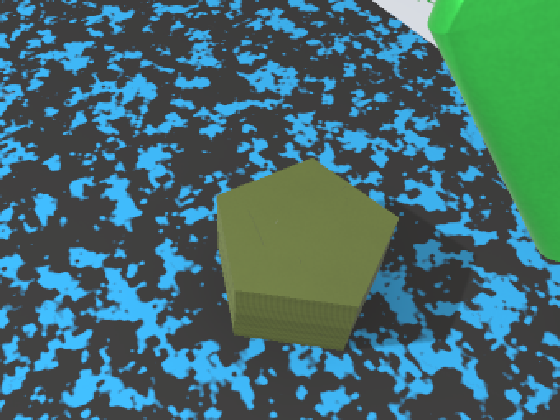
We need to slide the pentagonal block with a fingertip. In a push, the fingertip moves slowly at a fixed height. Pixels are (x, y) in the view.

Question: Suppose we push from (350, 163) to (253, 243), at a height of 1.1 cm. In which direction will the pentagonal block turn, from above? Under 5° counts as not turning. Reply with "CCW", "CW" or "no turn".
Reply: CCW
